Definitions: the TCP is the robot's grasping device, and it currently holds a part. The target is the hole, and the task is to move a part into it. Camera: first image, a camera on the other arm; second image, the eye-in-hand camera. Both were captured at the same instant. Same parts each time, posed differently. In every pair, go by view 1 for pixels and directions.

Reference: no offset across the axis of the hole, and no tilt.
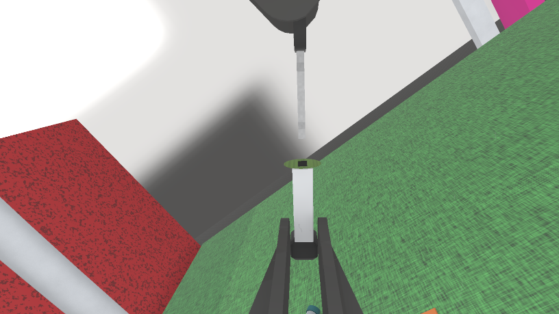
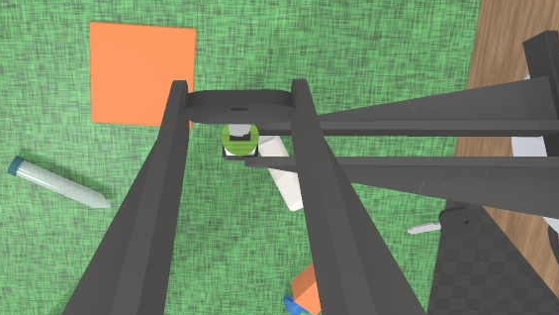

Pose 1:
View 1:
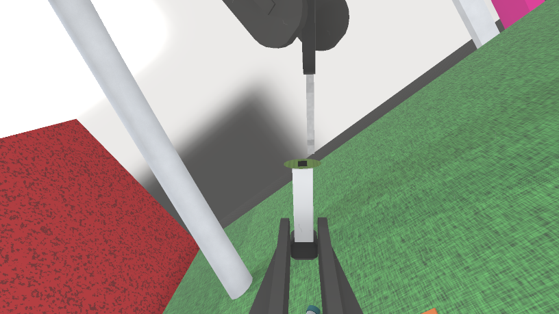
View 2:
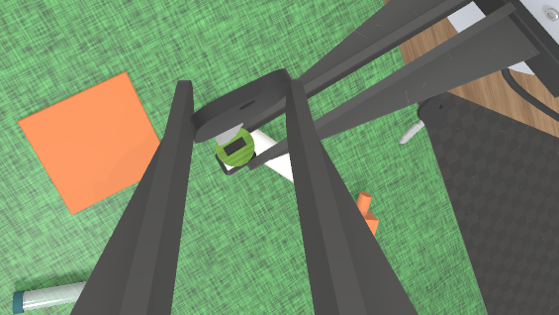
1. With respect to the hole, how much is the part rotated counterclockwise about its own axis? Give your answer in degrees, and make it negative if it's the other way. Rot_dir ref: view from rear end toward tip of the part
-3
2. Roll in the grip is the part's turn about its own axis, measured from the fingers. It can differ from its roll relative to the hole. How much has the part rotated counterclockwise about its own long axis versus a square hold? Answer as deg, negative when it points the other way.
28

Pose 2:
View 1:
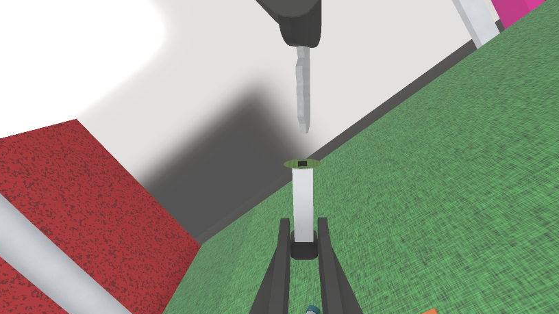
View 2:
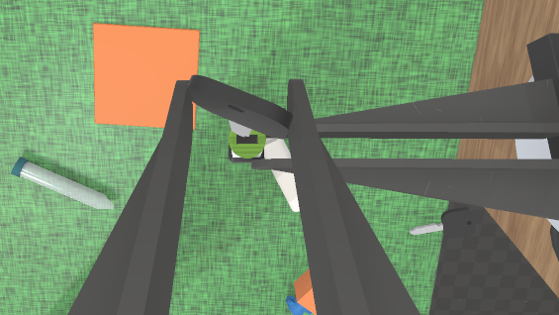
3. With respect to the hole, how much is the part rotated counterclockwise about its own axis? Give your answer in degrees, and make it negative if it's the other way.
-23
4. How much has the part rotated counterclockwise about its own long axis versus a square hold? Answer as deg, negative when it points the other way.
-23
